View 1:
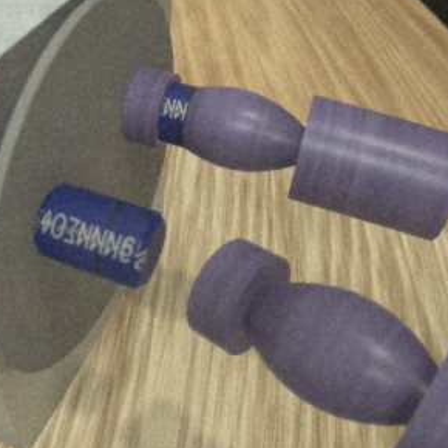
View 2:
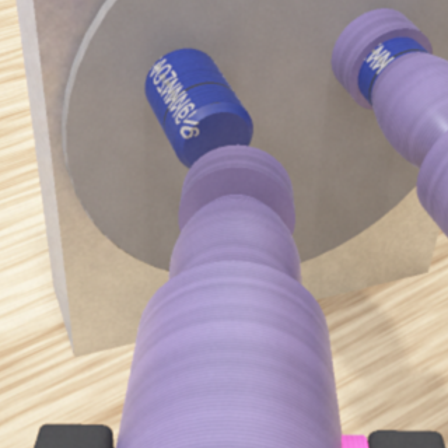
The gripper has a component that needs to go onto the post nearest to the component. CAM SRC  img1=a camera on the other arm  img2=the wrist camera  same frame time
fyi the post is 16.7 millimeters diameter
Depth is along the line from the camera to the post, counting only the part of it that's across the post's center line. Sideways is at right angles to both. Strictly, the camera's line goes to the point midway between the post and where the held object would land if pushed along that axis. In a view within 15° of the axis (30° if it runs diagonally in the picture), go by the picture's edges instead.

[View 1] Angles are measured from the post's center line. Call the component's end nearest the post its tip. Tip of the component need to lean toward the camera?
Yes
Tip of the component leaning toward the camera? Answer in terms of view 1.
No
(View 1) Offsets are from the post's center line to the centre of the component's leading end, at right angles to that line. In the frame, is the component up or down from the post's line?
It's down from the line in the frame.
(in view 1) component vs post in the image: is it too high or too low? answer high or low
low
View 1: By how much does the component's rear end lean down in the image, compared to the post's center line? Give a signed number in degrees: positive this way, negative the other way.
9
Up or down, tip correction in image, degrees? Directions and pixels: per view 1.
Down 9°
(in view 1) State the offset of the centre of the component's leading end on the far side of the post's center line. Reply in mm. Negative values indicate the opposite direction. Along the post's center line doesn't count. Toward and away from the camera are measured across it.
1
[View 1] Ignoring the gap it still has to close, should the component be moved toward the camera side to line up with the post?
Yes
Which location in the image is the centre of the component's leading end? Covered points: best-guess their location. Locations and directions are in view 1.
[220, 285]
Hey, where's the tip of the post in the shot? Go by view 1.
[153, 253]
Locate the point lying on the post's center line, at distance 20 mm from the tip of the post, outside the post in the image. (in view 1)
[247, 283]
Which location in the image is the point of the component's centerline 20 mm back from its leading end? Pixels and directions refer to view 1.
[304, 332]
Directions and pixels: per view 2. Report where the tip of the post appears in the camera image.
[216, 141]
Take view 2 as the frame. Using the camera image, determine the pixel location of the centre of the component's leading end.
[237, 195]
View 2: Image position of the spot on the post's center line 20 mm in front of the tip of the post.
[253, 203]
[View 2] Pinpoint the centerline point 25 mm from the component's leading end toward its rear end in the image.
[235, 265]
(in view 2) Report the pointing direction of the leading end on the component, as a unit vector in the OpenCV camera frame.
[0.03, -0.50, 0.87]
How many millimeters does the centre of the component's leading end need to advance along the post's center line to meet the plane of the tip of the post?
15 mm
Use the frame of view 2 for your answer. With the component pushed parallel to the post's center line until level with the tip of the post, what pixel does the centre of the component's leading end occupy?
[211, 150]
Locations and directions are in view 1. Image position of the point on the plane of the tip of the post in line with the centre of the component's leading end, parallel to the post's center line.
[151, 262]
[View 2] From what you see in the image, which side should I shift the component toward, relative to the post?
The right
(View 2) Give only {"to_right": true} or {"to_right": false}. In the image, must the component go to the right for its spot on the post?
{"to_right": true}
